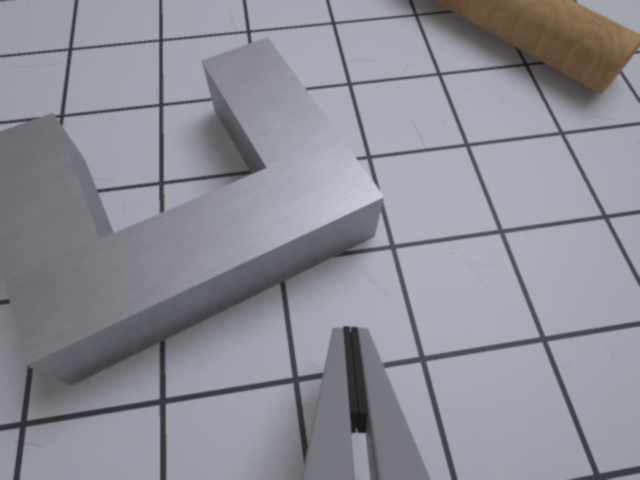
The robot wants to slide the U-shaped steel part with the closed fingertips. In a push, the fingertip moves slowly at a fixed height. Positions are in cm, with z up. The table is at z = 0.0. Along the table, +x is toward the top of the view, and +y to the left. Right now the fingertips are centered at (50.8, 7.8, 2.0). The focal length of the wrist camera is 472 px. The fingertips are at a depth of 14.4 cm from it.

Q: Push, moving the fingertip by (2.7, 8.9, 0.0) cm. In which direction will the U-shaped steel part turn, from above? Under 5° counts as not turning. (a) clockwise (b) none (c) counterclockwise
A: a

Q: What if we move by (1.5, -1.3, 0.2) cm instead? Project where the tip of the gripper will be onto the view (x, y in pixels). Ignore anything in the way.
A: (390, 287)
